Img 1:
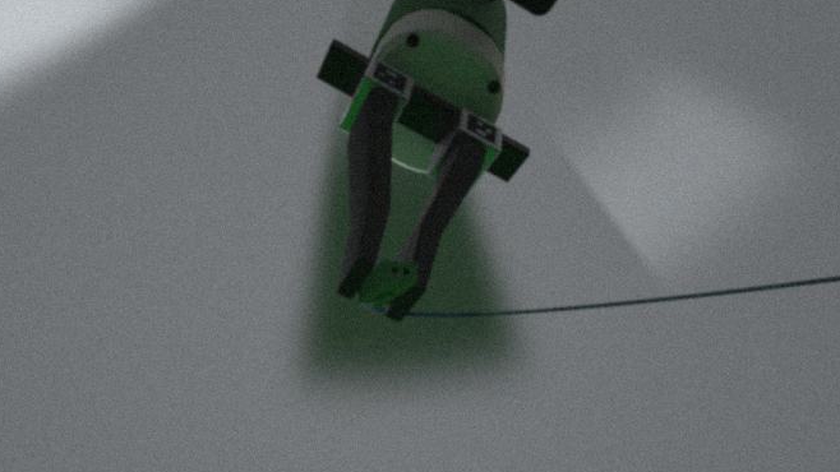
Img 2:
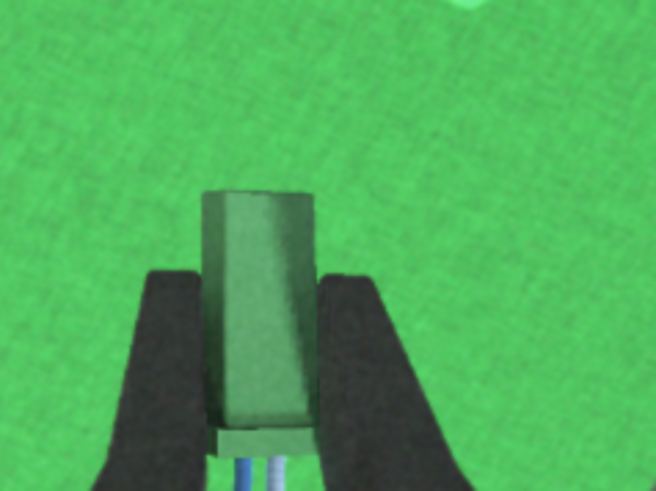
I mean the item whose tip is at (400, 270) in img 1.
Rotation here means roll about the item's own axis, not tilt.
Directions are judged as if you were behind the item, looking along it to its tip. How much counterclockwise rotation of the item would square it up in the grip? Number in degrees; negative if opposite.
23
